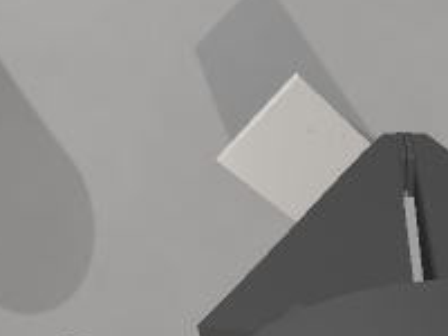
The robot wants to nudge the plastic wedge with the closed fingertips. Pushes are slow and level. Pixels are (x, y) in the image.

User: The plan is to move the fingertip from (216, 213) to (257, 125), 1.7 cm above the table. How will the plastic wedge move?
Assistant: It slides, and turns clockwise by about 35° (seen from above).
